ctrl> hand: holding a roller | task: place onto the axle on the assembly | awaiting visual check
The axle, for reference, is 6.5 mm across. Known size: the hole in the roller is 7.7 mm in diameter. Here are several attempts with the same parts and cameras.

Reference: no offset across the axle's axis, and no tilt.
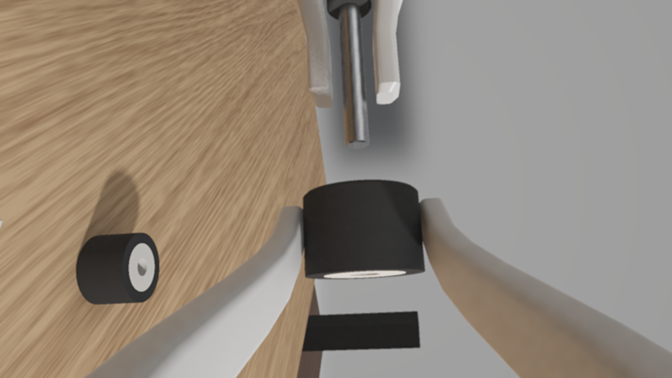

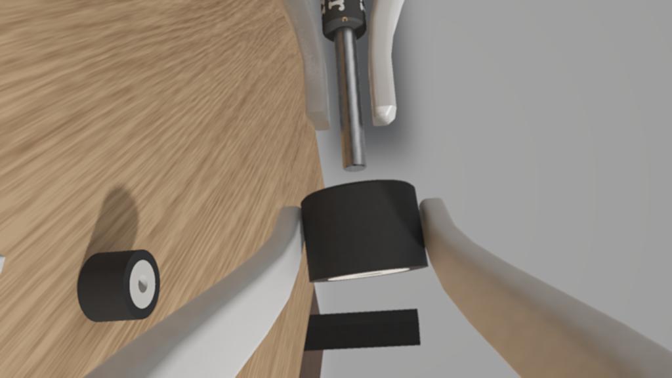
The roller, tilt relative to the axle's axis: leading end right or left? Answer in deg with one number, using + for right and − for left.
-4

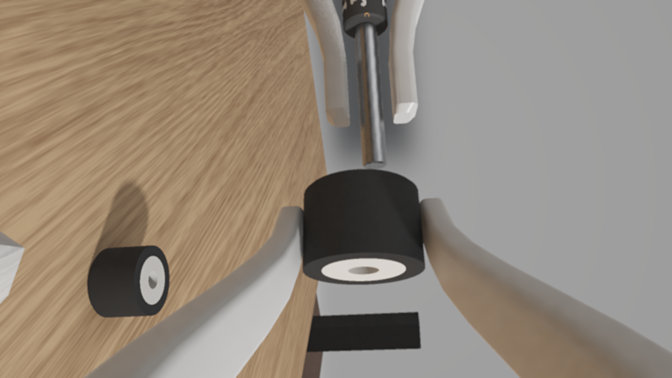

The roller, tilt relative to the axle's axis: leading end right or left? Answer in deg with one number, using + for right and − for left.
+1

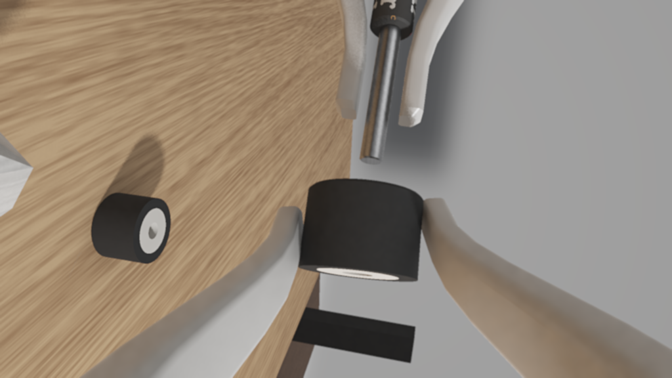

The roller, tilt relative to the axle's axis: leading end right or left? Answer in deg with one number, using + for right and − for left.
-3

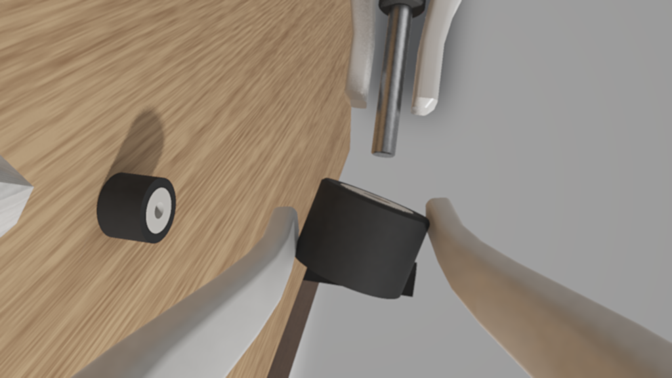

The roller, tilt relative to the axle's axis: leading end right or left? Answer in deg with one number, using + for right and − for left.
+15

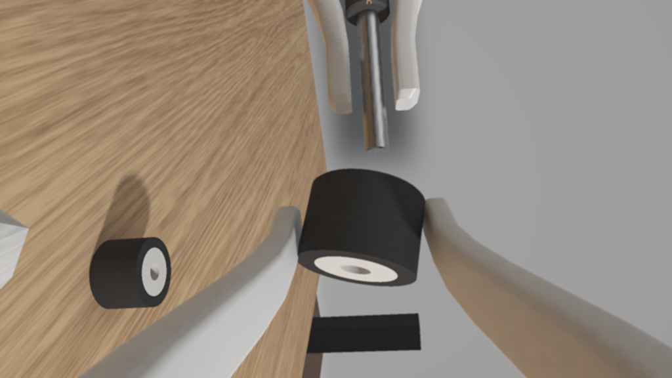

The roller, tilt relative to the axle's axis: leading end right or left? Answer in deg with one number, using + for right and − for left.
+12

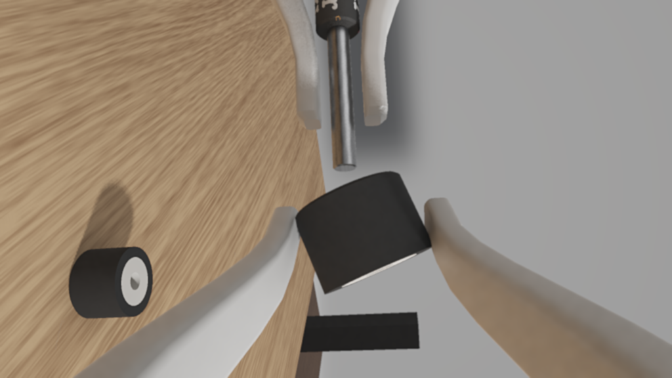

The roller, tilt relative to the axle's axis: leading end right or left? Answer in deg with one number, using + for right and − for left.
-21

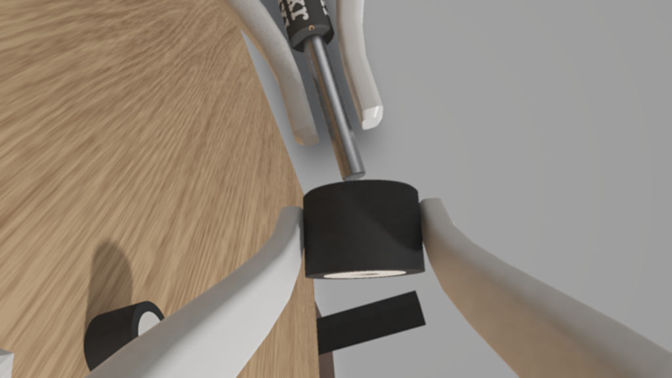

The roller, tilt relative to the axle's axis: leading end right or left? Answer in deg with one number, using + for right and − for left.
+13
